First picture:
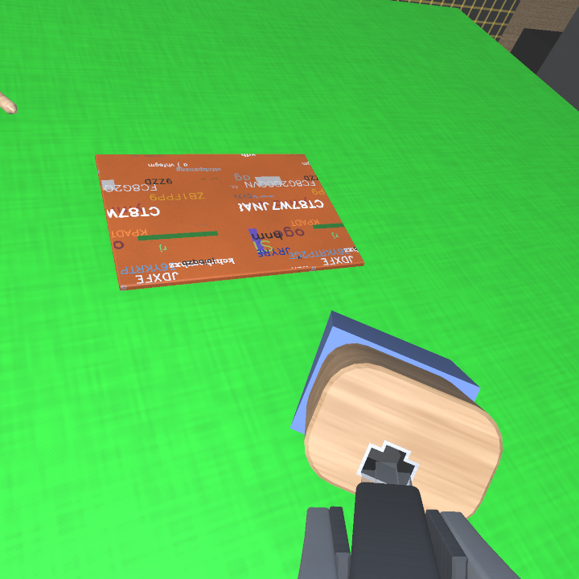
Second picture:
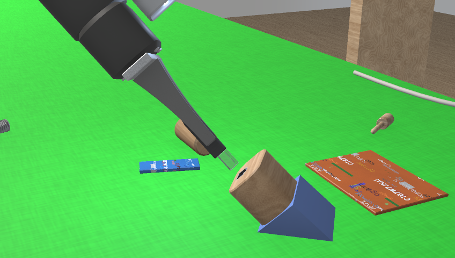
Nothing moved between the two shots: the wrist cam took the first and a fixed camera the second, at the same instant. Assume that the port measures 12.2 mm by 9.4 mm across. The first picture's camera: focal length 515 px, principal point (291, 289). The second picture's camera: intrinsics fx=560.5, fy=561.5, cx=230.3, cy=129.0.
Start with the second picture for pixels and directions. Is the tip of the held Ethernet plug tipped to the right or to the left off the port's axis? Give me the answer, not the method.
left
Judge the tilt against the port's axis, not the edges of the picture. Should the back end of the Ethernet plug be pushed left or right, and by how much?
Left, 2.5°
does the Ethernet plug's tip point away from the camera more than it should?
no
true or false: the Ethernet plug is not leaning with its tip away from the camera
true
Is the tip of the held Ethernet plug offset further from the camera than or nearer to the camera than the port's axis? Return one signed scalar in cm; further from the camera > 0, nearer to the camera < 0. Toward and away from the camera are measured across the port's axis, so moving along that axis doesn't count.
+0.17
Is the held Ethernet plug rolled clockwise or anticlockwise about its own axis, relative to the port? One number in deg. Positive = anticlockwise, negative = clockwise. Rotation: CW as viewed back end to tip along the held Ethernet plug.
+21.4
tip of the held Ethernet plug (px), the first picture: (385, 484)
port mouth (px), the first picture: (387, 469)
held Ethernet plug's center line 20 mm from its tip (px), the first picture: (388, 520)
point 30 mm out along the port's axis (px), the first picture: (408, 526)
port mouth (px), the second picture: (241, 173)
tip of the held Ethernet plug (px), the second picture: (233, 167)
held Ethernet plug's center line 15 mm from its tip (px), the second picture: (220, 153)
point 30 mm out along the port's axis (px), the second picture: (214, 147)
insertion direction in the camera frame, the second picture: [0.70, 0.71, 0.11]
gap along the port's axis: 0.78 cm
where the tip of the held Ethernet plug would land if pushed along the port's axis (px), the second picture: (240, 174)
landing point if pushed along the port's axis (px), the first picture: (381, 471)
